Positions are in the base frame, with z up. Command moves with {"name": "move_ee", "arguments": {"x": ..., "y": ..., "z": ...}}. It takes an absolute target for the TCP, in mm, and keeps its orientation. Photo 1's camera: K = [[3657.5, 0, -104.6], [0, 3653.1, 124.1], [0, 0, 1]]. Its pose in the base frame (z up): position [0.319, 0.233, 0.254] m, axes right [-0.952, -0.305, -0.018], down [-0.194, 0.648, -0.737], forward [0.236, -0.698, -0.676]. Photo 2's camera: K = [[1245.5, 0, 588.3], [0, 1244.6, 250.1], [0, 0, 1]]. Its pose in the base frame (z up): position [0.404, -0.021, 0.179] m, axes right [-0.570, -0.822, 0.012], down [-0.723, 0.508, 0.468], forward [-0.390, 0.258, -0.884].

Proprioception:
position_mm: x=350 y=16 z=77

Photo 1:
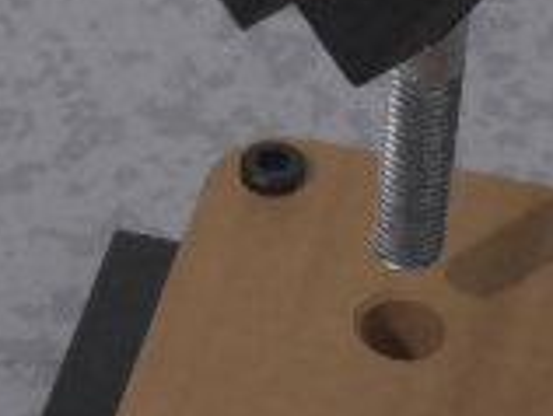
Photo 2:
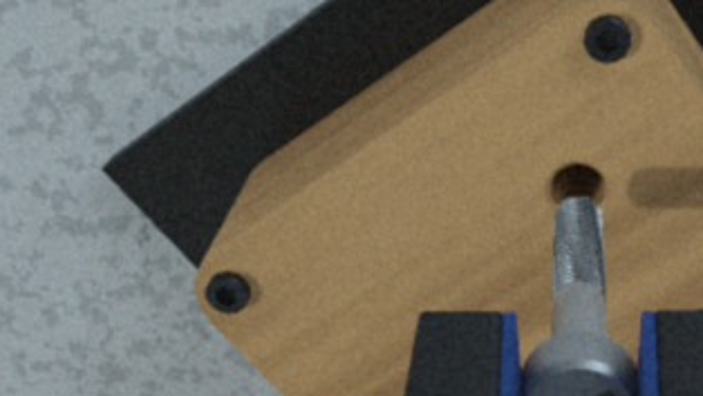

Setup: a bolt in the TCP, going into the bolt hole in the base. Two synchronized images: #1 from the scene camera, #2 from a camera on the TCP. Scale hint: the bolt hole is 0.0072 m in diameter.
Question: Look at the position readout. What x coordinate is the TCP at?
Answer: 350
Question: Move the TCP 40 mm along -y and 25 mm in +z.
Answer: {"name": "move_ee", "arguments": {"x": 350, "y": -24, "z": 102}}
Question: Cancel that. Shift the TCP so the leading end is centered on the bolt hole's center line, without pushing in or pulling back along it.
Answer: {"name": "move_ee", "arguments": {"x": 350, "y": 16, "z": 77}}
